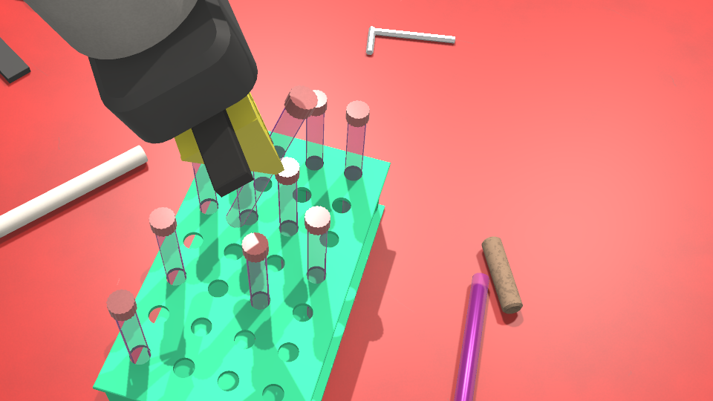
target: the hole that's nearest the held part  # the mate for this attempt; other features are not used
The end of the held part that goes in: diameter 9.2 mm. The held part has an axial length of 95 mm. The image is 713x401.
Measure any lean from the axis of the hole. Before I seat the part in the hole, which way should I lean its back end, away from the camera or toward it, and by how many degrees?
Away from the camera, by 4 degrees.

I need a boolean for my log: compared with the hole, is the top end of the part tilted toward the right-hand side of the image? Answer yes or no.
yes

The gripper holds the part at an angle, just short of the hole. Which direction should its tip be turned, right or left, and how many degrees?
Right, 19 degrees

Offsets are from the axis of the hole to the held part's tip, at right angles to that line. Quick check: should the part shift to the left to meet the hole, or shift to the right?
It should shift to the left.

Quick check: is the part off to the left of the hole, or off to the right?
It's off to the right.

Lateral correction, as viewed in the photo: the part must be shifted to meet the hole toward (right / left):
Left

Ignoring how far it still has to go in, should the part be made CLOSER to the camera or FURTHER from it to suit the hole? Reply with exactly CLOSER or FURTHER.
FURTHER

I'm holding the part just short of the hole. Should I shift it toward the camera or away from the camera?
I should shift it away from the camera.

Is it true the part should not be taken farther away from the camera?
No
